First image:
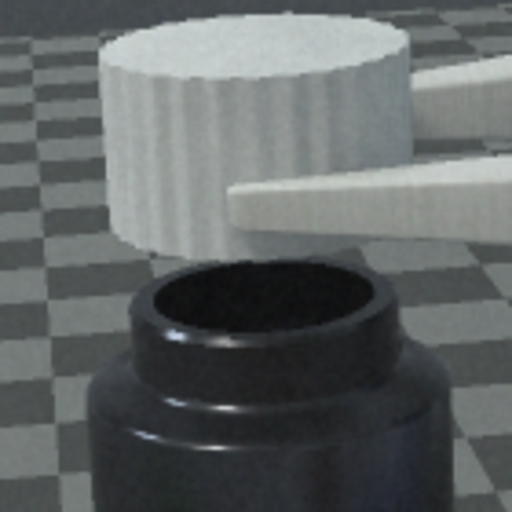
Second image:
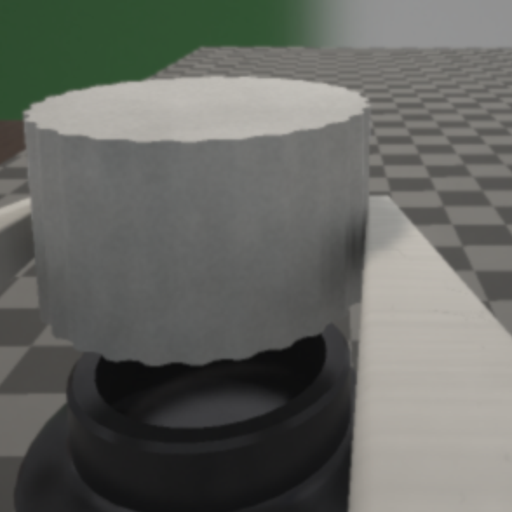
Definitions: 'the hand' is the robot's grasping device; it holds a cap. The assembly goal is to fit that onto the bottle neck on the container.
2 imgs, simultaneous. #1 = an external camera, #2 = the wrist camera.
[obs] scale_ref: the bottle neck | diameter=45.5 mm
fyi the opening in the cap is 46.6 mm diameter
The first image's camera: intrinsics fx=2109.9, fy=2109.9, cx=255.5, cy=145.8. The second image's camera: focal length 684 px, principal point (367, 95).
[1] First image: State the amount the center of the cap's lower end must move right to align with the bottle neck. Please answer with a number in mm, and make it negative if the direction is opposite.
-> -0.5
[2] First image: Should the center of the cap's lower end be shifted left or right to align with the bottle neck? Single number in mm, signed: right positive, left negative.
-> -0.5
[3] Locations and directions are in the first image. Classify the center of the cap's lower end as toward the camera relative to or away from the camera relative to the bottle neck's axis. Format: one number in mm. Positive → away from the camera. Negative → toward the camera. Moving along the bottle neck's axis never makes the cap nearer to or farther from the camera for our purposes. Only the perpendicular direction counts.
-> +0.1
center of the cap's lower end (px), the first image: (262, 214)
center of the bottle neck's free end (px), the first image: (263, 294)
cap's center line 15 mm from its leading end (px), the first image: (258, 127)
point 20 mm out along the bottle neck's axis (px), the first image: (258, 179)
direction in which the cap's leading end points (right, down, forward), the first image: [0.05, 0.97, 0.25]
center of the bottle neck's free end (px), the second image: (214, 354)
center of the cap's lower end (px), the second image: (211, 277)
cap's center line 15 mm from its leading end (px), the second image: (208, 188)
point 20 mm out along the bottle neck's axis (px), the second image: (210, 240)
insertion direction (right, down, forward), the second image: [-0.01, 0.98, 0.18]
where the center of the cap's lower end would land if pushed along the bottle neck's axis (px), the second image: (214, 355)
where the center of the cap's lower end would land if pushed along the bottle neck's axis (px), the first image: (266, 294)
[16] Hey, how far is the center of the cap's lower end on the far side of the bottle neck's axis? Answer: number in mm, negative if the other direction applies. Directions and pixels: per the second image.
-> -0.5
